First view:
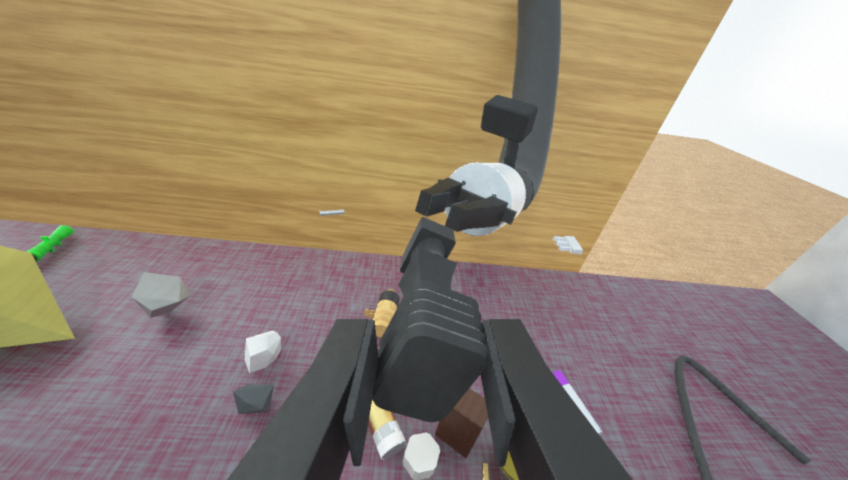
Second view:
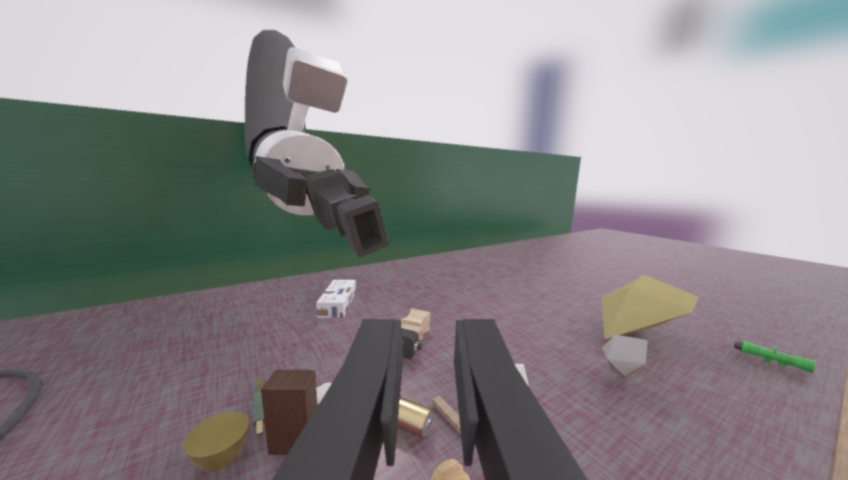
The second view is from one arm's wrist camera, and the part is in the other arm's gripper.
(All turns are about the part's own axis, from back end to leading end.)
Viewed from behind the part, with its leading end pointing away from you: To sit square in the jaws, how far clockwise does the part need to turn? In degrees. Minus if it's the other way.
-25
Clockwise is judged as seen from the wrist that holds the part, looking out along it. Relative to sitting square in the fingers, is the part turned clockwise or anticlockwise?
clockwise
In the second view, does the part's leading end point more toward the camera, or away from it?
toward
